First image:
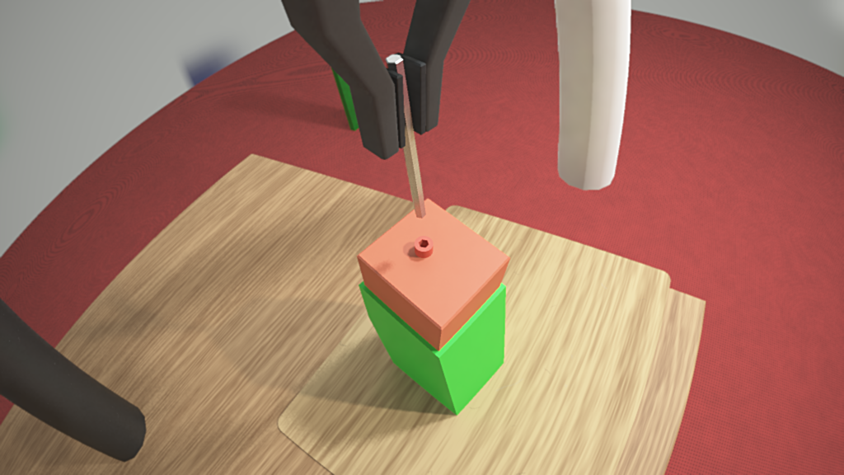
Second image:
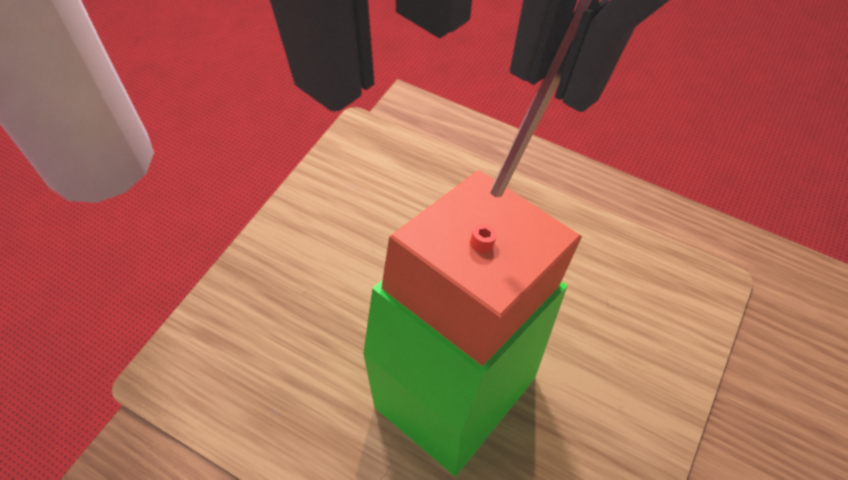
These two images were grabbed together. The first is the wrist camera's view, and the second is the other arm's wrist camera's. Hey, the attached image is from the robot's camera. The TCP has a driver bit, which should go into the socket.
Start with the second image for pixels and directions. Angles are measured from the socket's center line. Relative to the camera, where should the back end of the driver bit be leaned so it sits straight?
Away from the camera

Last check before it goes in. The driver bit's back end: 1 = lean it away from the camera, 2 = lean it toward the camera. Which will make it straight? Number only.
1

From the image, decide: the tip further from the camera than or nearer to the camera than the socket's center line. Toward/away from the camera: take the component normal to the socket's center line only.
Nearer

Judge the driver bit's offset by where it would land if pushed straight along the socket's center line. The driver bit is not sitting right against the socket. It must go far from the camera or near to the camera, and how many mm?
Far from the camera, by 2 mm.

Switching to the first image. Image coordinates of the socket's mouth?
(423, 243)

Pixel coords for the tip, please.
(420, 214)

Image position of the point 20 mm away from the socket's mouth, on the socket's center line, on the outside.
(423, 218)

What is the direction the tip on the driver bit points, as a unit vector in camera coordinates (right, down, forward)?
[0.09, 0.49, 0.86]

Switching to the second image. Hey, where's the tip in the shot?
(496, 193)

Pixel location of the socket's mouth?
(484, 233)

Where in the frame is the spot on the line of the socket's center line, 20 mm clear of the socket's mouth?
(496, 193)

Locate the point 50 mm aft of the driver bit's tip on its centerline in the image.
(550, 80)

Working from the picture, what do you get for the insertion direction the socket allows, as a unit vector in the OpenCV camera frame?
[-0.14, 0.68, 0.72]

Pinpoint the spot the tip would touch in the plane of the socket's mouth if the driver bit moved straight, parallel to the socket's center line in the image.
(483, 235)

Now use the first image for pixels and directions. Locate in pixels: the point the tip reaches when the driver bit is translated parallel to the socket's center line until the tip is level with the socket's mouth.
(420, 242)

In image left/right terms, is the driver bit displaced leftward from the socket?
Yes

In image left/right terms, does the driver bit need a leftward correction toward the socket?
No
